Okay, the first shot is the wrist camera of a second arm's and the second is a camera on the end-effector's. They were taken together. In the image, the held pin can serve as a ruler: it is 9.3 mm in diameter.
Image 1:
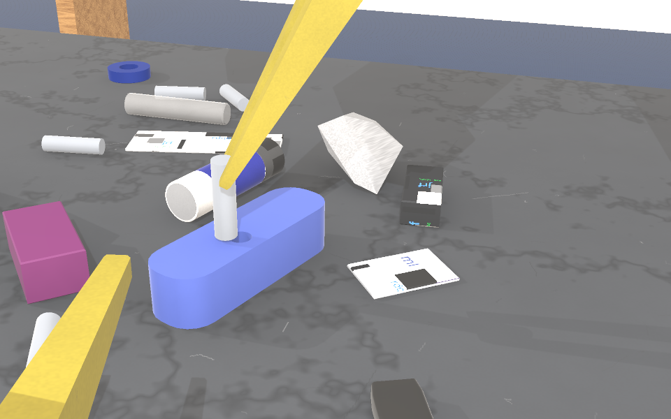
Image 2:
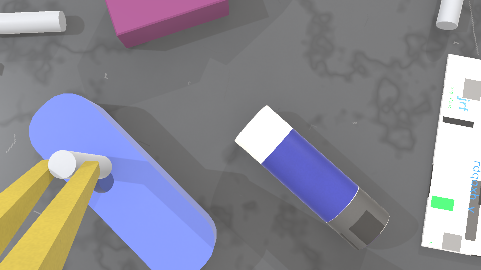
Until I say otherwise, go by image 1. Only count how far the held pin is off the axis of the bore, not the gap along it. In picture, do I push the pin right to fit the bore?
Yes

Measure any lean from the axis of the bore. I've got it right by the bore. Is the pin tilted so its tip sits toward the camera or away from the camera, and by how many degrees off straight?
Tip away from the camera, 4°

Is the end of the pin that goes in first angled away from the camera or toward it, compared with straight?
away

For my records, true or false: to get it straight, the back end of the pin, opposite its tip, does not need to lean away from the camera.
False
